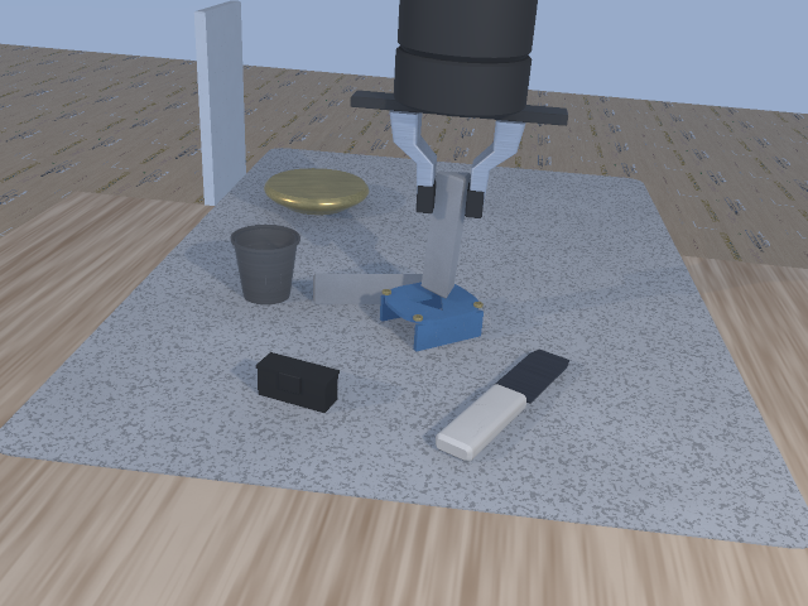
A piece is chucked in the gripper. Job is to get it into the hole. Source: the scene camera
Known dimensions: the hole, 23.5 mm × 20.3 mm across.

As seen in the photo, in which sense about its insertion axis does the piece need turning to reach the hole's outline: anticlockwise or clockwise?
anticlockwise

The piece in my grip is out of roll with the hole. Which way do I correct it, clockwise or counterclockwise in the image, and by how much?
Counterclockwise, by 16°.

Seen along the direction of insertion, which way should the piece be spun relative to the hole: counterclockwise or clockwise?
It should be spun counterclockwise.

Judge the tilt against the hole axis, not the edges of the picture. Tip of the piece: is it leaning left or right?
Left.

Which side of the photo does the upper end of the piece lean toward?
The right.

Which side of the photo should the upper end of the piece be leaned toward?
The left.

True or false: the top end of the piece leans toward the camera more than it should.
False

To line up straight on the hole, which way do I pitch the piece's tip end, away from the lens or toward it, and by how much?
Away from the lens, 2°

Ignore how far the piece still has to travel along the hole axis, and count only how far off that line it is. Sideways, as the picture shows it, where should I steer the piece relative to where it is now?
Further left

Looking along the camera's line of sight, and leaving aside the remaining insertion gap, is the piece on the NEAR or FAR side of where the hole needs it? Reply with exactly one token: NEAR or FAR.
FAR
